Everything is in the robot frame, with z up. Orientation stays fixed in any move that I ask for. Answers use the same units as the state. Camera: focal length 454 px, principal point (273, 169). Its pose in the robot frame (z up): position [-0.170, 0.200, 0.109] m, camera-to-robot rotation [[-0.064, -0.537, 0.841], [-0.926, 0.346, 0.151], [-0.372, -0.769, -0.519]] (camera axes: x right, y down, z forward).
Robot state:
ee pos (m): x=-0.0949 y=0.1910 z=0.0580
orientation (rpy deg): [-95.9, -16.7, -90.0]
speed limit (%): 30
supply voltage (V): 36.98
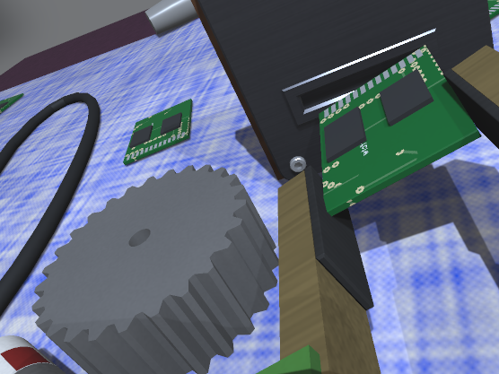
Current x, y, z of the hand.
x=-0.0949 y=0.1910 z=0.0580
